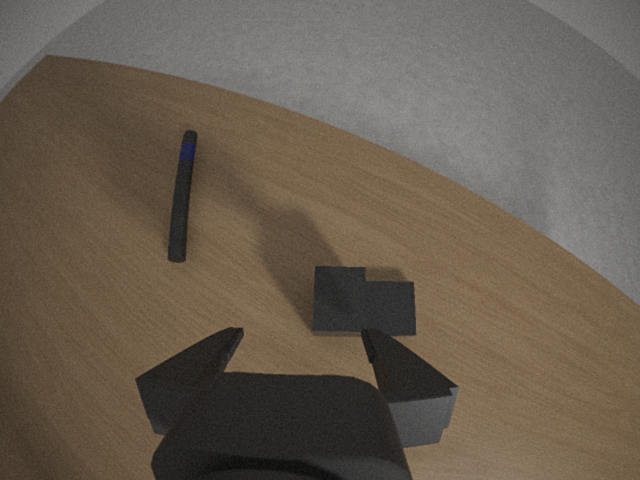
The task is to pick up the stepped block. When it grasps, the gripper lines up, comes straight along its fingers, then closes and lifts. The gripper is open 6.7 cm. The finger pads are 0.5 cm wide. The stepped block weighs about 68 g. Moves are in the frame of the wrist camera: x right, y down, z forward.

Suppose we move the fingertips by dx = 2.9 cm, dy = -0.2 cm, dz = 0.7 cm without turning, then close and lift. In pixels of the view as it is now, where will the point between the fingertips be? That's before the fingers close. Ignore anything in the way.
[352, 326]

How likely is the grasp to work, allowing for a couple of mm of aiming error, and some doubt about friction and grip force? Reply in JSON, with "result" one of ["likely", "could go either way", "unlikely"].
{"result": "unlikely"}
